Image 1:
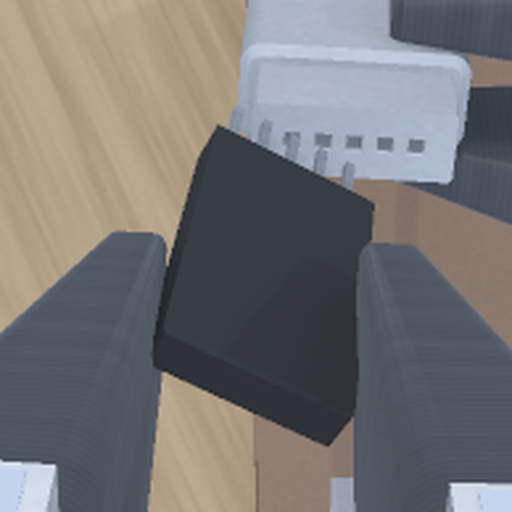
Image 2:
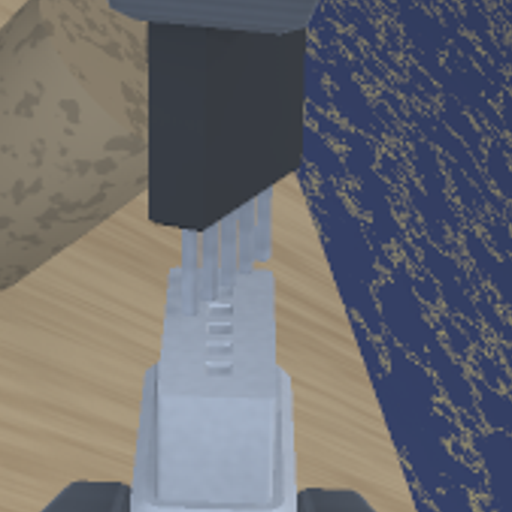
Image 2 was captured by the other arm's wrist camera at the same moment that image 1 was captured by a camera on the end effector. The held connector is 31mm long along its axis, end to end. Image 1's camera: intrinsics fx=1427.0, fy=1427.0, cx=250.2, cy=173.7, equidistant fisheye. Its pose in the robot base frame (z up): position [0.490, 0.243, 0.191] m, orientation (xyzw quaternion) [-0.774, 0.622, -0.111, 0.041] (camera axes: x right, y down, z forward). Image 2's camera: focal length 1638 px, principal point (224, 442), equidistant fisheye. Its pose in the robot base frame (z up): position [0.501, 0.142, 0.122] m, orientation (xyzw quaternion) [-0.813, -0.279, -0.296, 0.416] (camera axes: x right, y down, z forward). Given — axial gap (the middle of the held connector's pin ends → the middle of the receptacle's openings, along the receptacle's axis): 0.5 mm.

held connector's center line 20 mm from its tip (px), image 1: (266, 289)
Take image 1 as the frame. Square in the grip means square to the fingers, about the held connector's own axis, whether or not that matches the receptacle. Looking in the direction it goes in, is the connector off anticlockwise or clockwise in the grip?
clockwise
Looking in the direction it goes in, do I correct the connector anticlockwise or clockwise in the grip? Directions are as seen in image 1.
anticlockwise
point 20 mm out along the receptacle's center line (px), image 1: (354, 291)
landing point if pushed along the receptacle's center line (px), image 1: (294, 135)
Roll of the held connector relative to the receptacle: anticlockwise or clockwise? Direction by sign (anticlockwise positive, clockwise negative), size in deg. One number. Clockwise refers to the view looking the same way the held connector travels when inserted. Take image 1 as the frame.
-25
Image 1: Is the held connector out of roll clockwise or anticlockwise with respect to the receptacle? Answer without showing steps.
clockwise
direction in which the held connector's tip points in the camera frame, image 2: [-0.01, 0.89, 0.46]
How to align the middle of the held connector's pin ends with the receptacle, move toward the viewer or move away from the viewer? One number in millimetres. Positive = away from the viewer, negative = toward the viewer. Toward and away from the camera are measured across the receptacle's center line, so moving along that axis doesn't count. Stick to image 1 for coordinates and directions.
+0.6
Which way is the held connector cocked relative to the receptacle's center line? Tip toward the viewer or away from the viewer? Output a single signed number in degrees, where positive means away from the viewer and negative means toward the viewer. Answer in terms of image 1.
-1
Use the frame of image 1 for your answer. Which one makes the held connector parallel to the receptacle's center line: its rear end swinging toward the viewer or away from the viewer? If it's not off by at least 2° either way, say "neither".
neither
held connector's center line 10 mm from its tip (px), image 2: (229, 129)
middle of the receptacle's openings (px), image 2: (219, 327)
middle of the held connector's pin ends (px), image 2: (227, 285)
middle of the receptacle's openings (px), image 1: (353, 143)
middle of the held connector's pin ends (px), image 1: (294, 138)
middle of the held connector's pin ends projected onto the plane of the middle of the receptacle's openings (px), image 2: (227, 292)
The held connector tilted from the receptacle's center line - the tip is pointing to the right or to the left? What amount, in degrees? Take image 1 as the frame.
4° right
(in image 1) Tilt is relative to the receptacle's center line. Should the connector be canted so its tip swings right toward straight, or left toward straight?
Left
